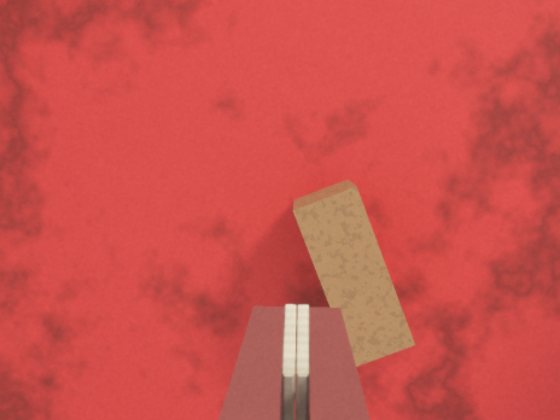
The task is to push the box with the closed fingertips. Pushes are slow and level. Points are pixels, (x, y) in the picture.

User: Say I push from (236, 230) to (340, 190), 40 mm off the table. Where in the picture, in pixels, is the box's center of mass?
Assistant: (350, 267)

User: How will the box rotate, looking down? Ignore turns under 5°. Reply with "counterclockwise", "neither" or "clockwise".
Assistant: clockwise
